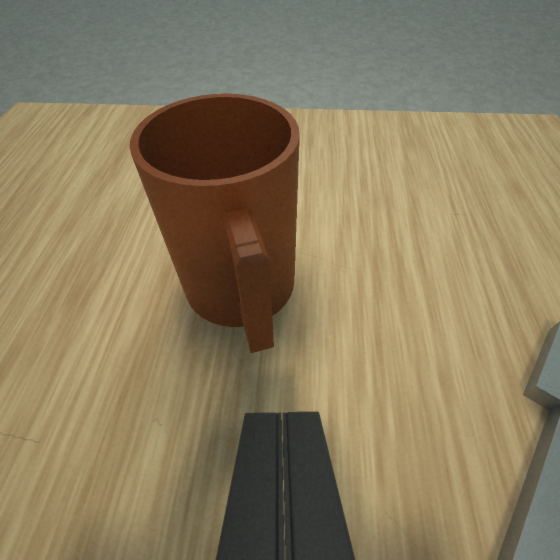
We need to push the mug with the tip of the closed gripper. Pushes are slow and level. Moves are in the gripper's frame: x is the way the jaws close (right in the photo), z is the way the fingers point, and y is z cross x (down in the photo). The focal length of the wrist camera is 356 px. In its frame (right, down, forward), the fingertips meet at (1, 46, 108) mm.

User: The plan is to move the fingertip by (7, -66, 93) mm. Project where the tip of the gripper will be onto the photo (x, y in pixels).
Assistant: (291, 190)

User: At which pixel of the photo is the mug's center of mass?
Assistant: (233, 237)

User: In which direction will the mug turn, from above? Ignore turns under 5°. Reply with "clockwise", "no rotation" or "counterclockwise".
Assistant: counterclockwise
